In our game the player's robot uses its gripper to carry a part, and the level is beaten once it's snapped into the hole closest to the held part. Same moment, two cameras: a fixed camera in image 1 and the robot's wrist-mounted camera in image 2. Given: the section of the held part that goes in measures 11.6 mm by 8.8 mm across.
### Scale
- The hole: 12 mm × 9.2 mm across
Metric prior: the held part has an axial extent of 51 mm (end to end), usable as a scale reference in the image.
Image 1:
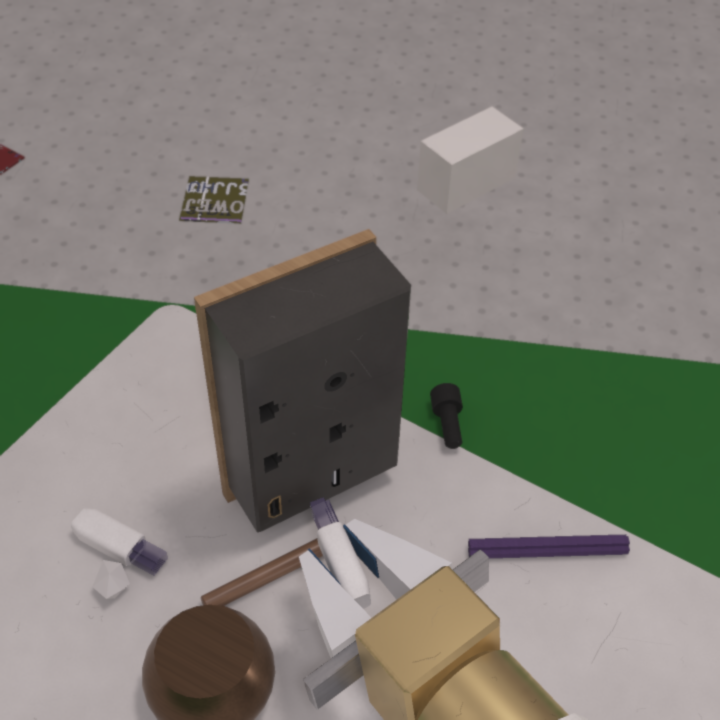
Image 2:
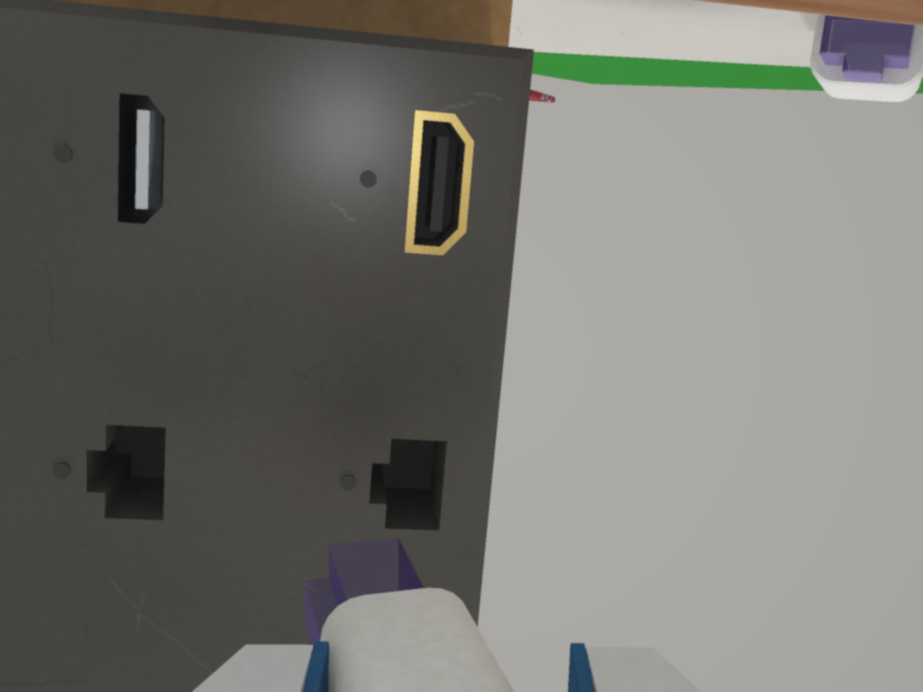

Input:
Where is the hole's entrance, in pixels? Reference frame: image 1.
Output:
(271, 462)
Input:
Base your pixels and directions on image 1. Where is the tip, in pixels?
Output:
(317, 506)
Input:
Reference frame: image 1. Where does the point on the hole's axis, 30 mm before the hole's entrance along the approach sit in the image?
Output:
(302, 510)
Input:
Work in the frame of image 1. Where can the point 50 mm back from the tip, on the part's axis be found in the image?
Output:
(359, 600)
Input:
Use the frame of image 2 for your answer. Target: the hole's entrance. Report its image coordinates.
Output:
(415, 485)
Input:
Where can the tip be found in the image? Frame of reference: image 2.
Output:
(363, 596)
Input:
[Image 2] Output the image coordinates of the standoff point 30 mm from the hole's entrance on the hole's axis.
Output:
(436, 593)
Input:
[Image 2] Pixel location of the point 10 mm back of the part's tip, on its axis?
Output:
(383, 650)
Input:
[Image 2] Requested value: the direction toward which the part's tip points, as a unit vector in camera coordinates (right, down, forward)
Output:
[-0.26, -0.21, 0.94]
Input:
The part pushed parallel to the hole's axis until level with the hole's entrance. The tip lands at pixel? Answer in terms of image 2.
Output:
(359, 481)
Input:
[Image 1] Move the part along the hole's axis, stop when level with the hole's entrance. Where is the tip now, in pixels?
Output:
(284, 456)
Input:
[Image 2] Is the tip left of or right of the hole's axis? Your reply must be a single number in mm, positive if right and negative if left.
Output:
-6.9
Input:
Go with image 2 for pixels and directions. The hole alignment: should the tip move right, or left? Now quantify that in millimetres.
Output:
Right, 6.9 mm
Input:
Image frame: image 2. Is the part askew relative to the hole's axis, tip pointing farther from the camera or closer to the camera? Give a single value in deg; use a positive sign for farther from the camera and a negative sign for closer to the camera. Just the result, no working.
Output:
-1
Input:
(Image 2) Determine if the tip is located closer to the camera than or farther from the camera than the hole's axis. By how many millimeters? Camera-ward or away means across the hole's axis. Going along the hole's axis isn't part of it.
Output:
Closer, 1.4 mm
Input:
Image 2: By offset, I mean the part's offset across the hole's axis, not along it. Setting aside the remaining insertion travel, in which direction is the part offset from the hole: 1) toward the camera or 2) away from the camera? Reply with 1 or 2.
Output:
1
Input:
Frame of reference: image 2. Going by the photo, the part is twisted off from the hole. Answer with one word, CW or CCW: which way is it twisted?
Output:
CCW
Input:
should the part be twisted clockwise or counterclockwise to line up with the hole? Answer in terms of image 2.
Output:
clockwise
